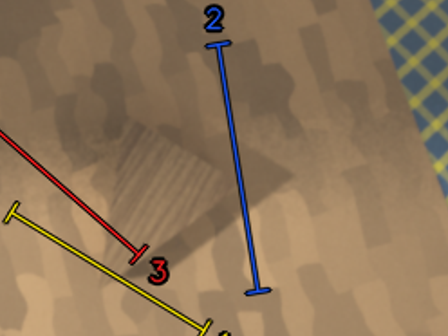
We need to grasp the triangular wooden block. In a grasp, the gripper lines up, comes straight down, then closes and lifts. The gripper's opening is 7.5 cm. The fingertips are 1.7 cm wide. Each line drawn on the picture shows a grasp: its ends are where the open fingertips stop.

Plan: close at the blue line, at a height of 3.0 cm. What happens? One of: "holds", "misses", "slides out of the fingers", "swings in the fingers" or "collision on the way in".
misses
